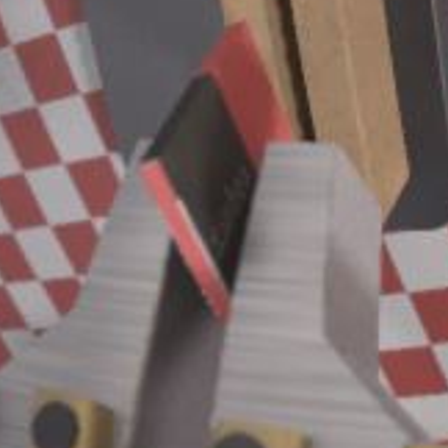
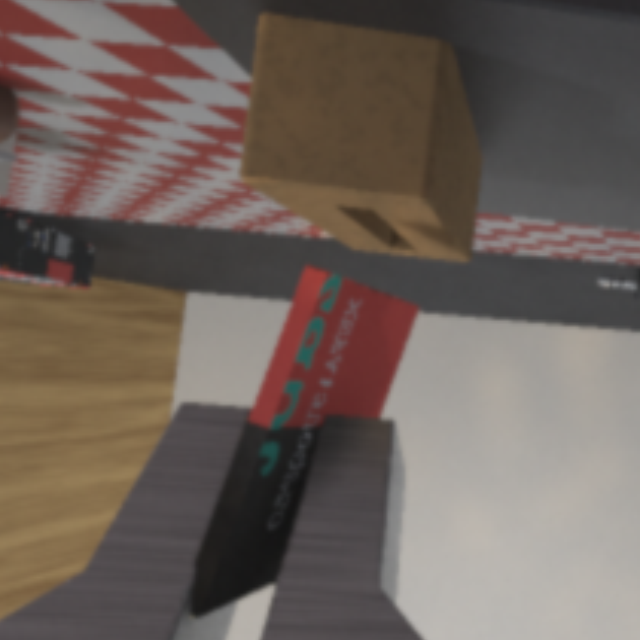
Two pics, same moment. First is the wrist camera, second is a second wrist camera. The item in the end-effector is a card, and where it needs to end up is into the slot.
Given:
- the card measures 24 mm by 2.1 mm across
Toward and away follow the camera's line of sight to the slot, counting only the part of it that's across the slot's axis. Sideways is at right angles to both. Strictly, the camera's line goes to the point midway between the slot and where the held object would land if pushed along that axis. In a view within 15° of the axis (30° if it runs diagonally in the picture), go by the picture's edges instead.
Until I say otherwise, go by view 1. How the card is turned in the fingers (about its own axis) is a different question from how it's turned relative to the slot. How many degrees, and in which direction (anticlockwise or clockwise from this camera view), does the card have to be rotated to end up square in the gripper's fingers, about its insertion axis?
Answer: 11°, clockwise
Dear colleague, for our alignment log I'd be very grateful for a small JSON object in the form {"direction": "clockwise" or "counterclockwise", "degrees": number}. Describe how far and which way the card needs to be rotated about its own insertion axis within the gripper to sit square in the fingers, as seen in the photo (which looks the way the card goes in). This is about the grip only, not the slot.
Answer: {"direction": "clockwise", "degrees": 11}
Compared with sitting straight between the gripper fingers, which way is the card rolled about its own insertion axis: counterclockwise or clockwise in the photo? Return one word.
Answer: counterclockwise
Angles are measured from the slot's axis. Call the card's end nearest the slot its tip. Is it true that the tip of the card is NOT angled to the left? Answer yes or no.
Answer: no
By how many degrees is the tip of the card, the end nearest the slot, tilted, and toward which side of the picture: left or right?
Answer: 9° to the left
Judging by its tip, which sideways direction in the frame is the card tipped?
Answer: Left
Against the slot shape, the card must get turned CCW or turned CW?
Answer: CW
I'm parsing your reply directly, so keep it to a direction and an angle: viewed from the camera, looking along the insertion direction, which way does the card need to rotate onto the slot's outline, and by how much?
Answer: clockwise 11°
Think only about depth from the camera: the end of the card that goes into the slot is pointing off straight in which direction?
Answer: Away from the camera
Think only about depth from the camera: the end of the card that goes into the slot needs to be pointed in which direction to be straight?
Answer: Toward the camera
